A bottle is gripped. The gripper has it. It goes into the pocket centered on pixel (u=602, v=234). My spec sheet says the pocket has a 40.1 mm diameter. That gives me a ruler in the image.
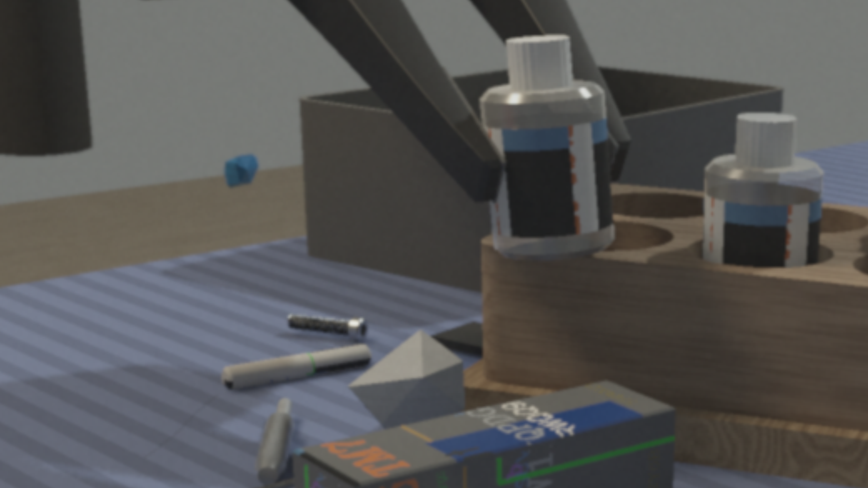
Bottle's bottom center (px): (554, 249)
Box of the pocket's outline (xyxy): [531, 219, 673, 251]
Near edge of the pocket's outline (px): (603, 251)
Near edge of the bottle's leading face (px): (553, 260)
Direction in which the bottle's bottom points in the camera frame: [0.06, 0.94, 0.32]
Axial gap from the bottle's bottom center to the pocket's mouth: 2.4 mm
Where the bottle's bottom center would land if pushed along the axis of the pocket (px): (554, 258)
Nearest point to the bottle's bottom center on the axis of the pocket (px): (603, 226)
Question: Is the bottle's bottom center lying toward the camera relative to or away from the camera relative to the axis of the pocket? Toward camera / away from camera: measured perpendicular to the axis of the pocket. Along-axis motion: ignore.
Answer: Toward
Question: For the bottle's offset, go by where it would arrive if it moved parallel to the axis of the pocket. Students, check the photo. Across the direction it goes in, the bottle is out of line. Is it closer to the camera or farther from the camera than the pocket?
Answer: Closer
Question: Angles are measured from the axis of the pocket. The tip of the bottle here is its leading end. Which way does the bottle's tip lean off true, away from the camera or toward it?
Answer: Toward
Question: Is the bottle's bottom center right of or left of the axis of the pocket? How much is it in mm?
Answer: Left, 13.0 mm
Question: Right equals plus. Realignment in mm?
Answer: 13.0 mm
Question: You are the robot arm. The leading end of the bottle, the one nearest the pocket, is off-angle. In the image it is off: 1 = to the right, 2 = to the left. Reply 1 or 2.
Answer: 1
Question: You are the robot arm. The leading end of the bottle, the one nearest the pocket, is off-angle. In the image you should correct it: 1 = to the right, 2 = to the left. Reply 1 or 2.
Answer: 2
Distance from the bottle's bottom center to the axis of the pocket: 32.0 mm
